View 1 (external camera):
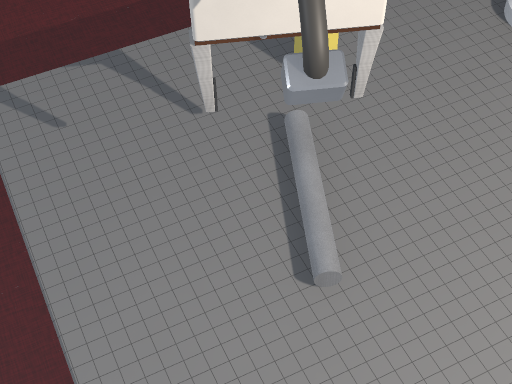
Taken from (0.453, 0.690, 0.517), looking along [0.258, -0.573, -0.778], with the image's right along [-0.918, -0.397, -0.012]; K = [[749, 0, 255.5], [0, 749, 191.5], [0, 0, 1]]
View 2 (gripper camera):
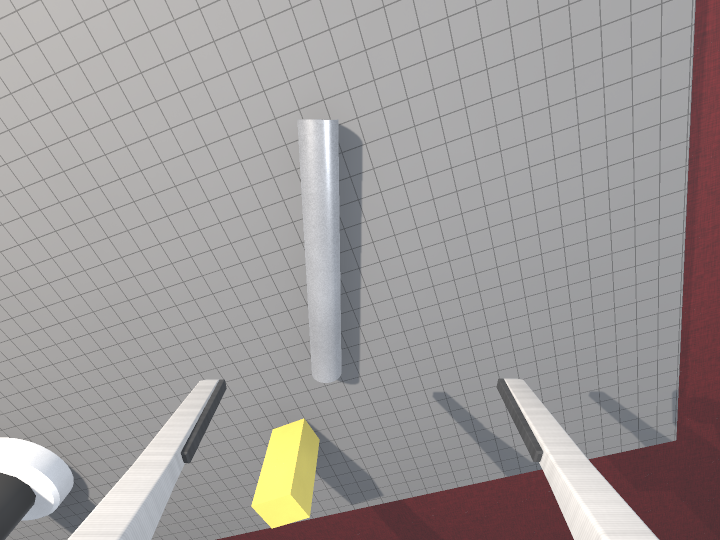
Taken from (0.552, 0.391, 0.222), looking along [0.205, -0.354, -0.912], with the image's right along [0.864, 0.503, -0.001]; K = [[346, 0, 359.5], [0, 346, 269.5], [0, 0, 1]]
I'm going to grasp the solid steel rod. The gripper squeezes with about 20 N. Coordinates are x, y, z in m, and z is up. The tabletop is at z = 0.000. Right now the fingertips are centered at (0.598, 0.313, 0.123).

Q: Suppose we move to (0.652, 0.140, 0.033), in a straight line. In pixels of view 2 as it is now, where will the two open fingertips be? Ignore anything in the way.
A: (250, 473) and (372, 473)

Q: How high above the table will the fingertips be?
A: 0.033 m

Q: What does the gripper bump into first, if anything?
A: Nothing
